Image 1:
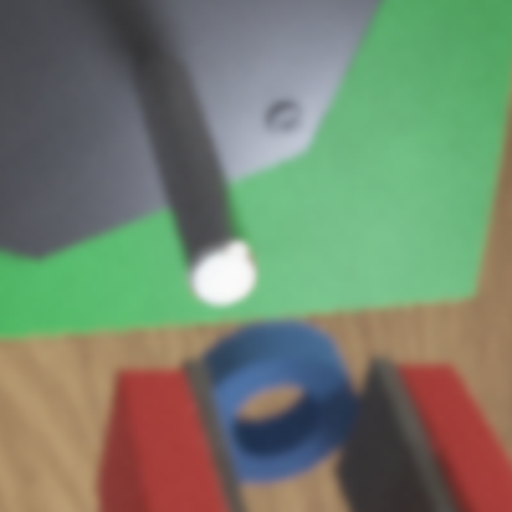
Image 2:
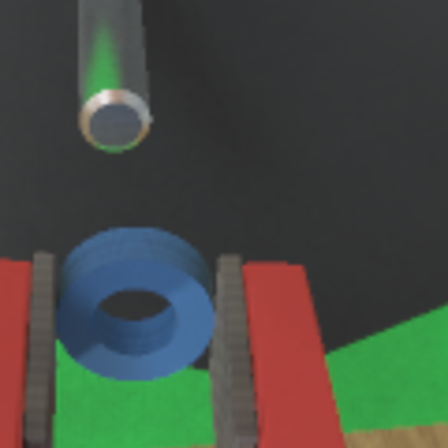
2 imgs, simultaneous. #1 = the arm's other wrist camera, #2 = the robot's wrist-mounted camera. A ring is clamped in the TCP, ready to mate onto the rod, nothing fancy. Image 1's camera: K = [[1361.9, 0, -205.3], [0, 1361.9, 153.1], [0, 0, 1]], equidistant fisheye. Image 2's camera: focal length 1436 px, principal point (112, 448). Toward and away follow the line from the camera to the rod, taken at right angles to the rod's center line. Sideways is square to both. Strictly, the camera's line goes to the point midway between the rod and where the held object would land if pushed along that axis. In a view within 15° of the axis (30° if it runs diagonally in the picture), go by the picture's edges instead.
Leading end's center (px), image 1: (262, 383)
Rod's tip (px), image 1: (224, 278)
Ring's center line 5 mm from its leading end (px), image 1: (273, 417)
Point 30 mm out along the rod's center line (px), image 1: (276, 463)
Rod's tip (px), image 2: (115, 125)
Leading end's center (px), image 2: (134, 288)
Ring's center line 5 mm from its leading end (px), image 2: (135, 317)
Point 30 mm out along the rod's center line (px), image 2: (123, 280)
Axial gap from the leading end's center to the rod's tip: 24 mm
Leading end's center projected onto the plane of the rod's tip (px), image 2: (127, 164)
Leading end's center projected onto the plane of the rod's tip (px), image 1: (219, 240)
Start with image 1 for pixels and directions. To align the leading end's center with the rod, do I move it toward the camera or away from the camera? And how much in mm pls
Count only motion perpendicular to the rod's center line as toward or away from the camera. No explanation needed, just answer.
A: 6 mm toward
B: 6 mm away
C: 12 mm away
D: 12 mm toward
B
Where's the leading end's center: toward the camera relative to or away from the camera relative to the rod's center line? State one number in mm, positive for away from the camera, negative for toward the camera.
-6
